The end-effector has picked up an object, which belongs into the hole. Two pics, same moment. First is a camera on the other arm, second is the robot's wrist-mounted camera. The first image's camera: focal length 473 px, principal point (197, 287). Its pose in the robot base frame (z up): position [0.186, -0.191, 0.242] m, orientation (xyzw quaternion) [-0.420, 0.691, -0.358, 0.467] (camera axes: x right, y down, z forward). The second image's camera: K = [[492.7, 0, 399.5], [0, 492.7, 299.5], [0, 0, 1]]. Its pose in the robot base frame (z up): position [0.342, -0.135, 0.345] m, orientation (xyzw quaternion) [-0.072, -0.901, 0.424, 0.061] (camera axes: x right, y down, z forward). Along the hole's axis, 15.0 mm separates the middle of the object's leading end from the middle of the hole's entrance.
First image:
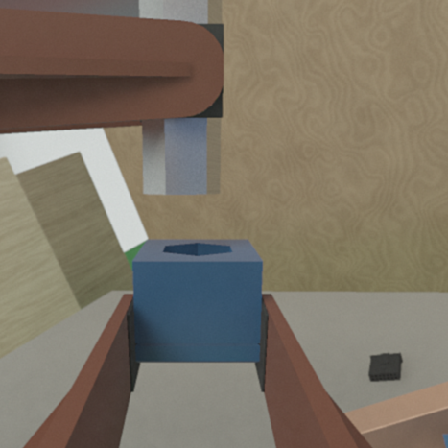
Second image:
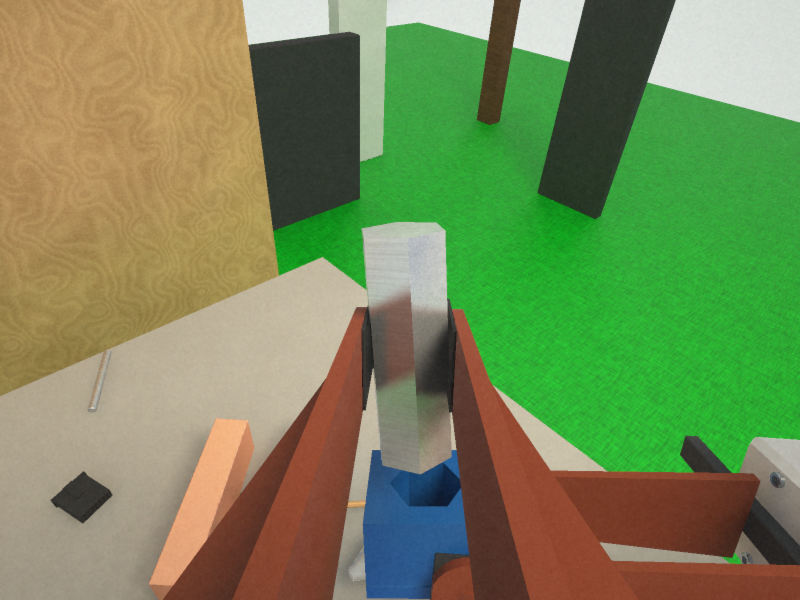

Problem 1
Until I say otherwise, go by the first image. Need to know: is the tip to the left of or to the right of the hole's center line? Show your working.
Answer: Tip at (182, 193), hole at (197, 248)
Gap along the axis ≈ 15.0 mm
Pushed straight in, it lands at (182, 246)
Its miss has a component of 14.9 px to the left
Scale that way ≈ 3.52 px/mm
Offset = 14.9 / 3.52 = 4.2 mm
So: left

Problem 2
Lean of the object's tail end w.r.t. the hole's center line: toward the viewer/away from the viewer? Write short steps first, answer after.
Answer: If it were straight, the object would be seen about 87° from end-on
It's seen about 89° from end-on
Its tail end leans 89 - 87 = 2° away from the viewer, so its tip points toward the viewer
So: away

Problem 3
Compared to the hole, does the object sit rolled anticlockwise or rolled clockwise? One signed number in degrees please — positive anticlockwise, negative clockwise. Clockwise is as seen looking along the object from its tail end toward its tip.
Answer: -22

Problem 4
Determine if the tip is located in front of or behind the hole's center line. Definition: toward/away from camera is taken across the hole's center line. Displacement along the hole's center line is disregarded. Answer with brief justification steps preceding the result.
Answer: The first image: tip at (182, 193), hole at (197, 248)
The second image: tip at (414, 449), hole at (426, 483)
Let g be the gap along the axis, d the offset away from the first image's camera, and s the offset to the right in the first image
s ≈ -4.2 mm
In the first image it looks 15.4 mm out along the axis: 0.99 g + 0.17 d = 15.4
In the second image it looks -3.5 mm across the axis (right is positive): -1.0 d - 0.04 s = -3.5
Solving: g = 14.9 mm, d = 3.7 mm
So: behind
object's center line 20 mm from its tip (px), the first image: (181, 118)
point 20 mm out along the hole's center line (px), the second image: (426, 424)
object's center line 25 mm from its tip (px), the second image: (409, 367)
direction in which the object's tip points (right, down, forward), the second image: [0.06, 0.94, 0.32]
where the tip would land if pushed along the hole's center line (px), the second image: (414, 493)

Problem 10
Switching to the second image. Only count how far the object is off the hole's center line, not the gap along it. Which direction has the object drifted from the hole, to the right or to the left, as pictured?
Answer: It has drifted to the left.

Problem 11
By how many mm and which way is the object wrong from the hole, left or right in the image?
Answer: 3.5 mm left
